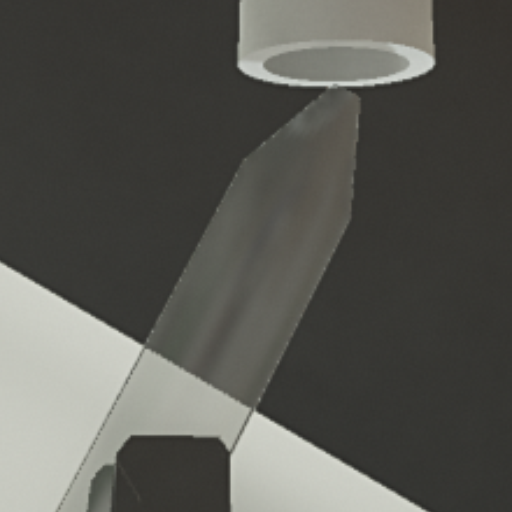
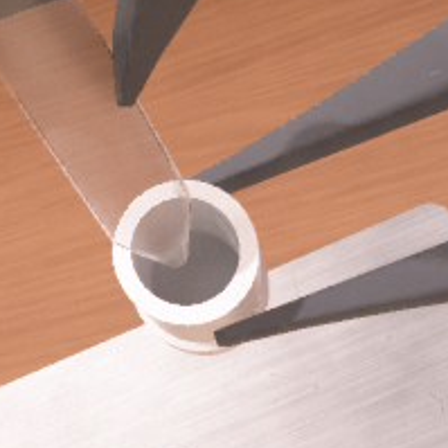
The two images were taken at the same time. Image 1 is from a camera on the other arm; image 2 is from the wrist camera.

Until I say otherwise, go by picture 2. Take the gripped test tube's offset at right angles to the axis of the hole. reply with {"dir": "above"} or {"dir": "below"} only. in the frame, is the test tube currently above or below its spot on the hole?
{"dir": "below"}
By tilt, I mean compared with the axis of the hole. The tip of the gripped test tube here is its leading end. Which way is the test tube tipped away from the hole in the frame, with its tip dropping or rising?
dropping
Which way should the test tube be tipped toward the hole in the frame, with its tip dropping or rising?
rising
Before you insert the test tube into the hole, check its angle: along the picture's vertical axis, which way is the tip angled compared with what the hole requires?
Down
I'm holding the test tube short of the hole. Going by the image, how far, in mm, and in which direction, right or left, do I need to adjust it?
1.2 mm, right
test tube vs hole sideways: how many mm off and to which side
1.2 mm, left
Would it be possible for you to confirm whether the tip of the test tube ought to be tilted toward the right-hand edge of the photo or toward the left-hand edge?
It ought to be tilted toward the left-hand edge.
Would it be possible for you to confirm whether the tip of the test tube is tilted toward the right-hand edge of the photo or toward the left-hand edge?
It is tilted toward the right-hand edge.
